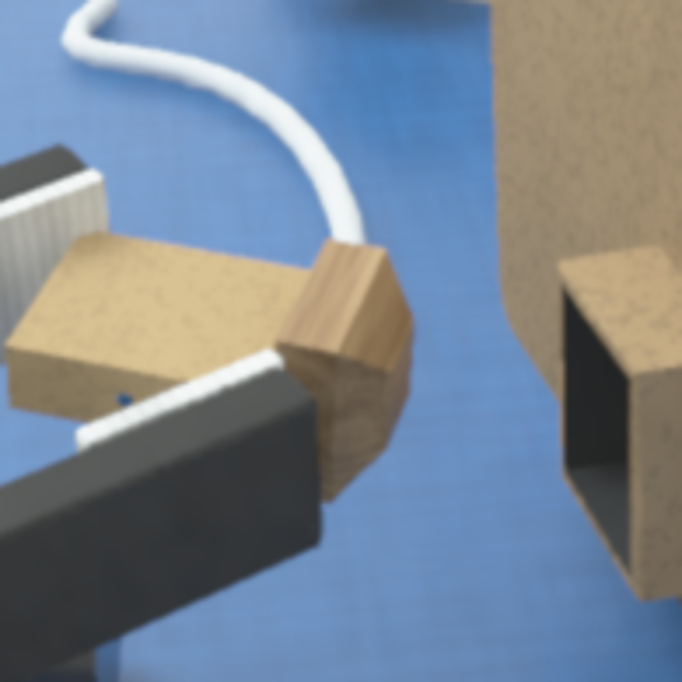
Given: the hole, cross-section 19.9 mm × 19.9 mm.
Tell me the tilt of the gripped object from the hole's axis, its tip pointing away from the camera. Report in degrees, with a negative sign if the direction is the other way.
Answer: -21
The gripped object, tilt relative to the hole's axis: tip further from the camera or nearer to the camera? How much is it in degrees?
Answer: Nearer, 21 deg
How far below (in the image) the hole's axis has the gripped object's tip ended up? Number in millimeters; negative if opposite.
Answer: -6.7
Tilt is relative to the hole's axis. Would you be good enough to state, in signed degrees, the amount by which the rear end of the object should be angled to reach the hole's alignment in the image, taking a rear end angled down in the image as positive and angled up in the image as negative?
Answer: +20°
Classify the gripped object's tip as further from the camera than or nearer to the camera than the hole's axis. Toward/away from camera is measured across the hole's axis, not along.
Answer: Further
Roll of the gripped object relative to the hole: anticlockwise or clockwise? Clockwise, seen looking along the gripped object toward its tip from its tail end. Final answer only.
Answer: Clockwise
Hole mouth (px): [595, 428]
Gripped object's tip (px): [401, 384]
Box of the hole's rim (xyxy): [560, 281, 631, 580]
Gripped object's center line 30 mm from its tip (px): [97, 325]
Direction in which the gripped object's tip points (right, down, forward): [0.96, 0.18, -0.20]
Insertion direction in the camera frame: [0.98, -0.15, 0.16]
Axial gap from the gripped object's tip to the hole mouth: 14.5 mm
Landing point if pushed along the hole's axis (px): [550, 360]
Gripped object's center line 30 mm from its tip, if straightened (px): [82, 433]
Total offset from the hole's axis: 13.7 mm
